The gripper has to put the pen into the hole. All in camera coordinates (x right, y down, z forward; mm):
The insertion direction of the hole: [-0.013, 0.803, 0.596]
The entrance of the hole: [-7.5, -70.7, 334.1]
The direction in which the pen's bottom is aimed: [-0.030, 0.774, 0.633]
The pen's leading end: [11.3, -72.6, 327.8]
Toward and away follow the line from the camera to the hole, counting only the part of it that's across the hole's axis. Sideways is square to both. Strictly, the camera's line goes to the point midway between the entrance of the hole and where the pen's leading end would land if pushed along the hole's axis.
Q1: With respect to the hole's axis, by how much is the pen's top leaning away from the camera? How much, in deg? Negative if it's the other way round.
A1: -3
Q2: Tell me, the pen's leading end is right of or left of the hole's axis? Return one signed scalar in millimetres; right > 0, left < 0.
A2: 19
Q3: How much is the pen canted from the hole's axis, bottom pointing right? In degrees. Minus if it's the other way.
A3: -1
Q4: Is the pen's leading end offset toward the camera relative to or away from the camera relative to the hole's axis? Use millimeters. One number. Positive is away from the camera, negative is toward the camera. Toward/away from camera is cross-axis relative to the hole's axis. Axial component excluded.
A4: -4
